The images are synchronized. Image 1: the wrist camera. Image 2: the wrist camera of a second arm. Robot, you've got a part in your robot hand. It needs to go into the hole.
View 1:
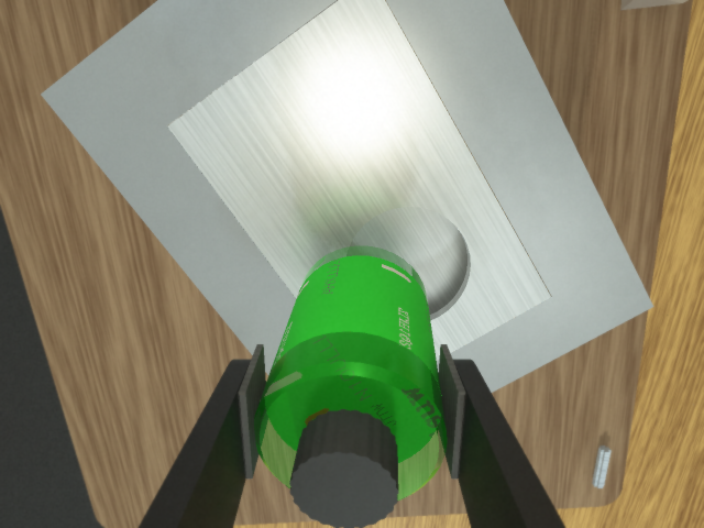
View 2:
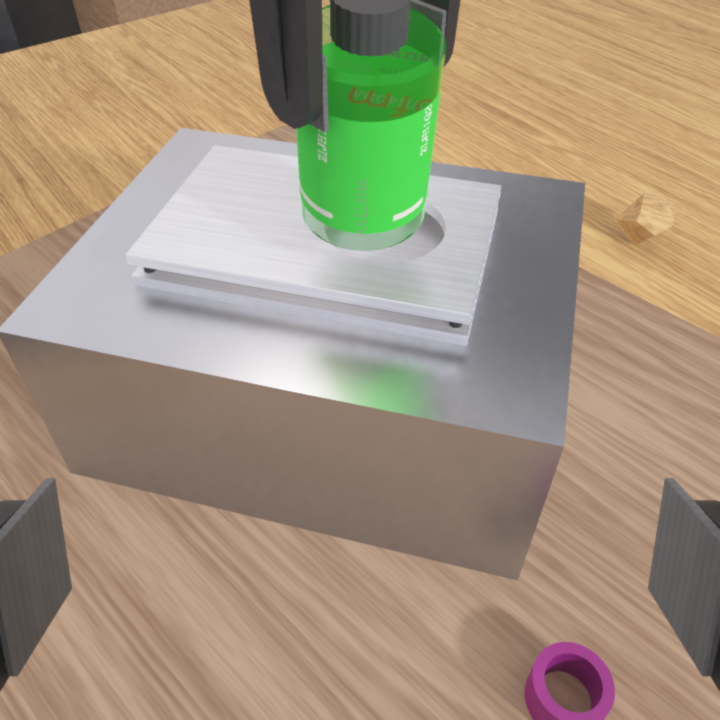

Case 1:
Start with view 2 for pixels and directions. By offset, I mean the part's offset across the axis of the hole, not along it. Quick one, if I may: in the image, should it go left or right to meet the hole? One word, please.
right

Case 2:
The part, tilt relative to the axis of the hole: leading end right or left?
left

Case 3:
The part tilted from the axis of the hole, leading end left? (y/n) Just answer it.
yes

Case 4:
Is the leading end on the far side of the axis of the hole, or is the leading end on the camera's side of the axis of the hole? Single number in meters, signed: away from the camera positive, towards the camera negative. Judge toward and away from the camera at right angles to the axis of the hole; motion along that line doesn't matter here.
-0.017

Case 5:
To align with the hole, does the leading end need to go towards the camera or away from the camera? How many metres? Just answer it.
0.017 m away

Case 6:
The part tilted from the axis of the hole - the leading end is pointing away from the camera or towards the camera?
away
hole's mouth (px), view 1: [407, 268]
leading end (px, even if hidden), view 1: [362, 301]
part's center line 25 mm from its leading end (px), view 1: [358, 341]
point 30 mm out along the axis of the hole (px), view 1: [417, 298]
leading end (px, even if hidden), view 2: [362, 210]
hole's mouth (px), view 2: [385, 225]
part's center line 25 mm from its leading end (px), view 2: [364, 154]
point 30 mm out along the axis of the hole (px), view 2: [387, 158]
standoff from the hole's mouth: 0.018 m
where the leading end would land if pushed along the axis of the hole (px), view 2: [362, 250]
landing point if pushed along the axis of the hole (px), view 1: [361, 283]
